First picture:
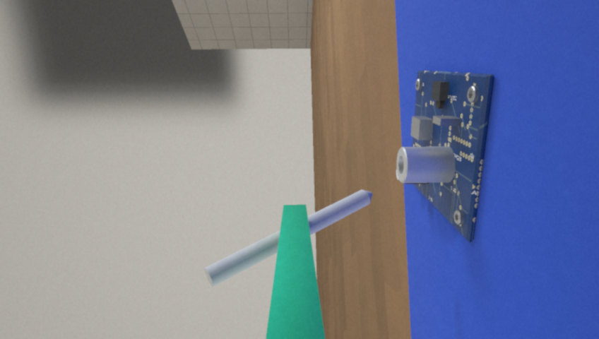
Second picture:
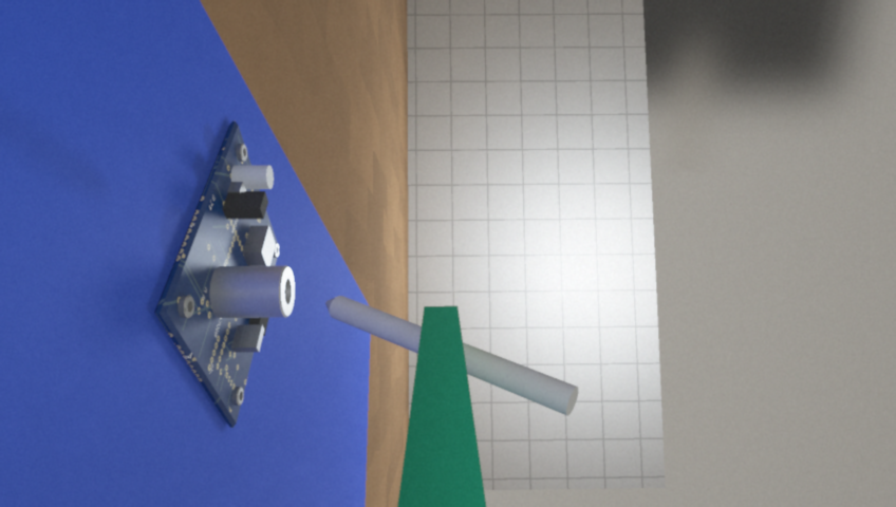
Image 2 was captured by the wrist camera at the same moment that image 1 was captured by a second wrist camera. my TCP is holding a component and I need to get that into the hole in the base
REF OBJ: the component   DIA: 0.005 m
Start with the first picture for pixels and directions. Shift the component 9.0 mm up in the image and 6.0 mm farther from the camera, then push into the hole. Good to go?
No. Swing the component's tail end 20.5 degrees up in the image and 28.1 degrees farther from the camera, pivoting on its tip. Then make that move, and slide it straight in.
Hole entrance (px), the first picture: (401,164)
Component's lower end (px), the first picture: (371,193)
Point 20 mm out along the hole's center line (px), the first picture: (339,165)
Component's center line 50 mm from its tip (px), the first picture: (224,269)
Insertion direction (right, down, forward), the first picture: [1.00, -0.01, 0.01]
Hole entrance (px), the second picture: (288,291)
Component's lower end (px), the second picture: (327,302)
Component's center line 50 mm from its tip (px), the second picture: (548,391)
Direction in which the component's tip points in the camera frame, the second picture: [-0.83, -0.25, 0.49]
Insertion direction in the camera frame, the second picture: [-1.00, 0.01, -0.01]
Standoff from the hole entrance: 10.9 mm
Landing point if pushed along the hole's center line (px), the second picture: (274,303)
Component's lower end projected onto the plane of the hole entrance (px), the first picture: (406,193)
